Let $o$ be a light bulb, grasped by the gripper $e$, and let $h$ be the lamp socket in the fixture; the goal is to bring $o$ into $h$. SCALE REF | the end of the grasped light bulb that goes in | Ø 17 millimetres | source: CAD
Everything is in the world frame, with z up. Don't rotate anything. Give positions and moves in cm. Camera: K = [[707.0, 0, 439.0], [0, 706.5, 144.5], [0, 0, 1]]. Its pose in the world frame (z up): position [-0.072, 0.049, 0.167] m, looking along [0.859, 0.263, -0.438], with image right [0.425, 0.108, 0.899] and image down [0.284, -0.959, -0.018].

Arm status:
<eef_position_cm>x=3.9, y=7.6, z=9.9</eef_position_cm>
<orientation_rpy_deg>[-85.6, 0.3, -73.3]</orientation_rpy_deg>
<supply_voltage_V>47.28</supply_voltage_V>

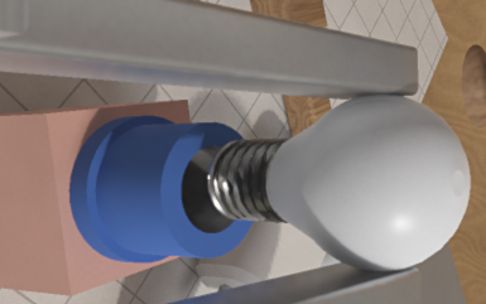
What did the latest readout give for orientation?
[-85.6, 0.3, -73.3]
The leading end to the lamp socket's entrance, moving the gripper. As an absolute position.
x=3.8, y=7.3, z=9.5
